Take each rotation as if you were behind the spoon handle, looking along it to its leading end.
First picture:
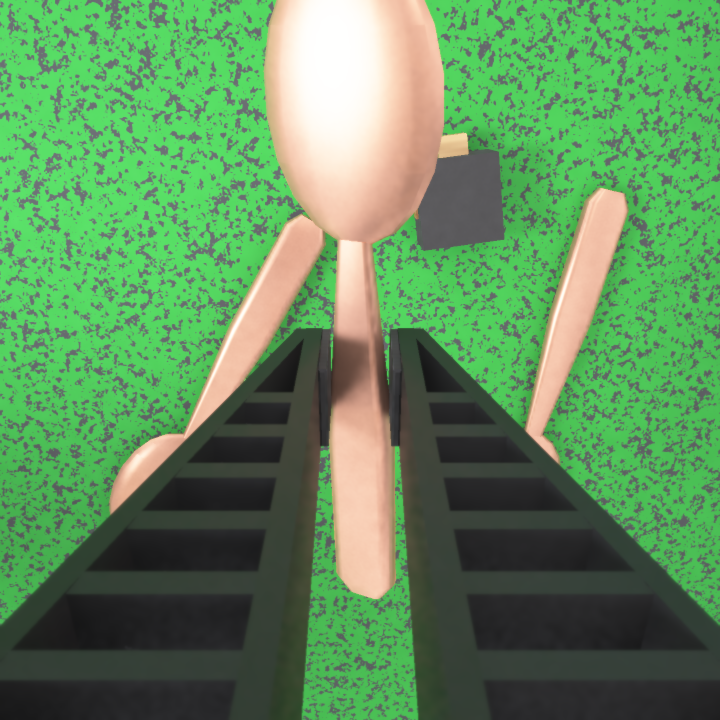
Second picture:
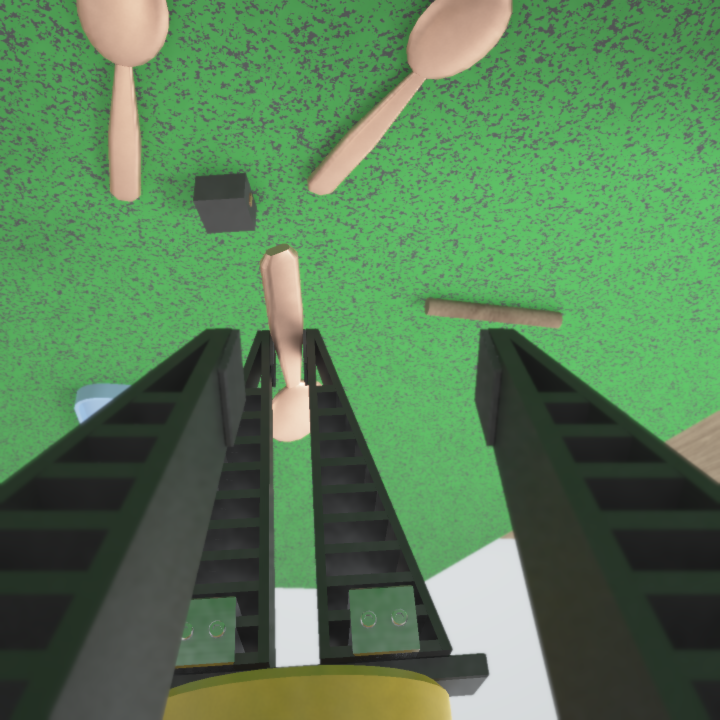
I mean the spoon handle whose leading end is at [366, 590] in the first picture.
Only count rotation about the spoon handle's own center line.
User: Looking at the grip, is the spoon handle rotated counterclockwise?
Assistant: No
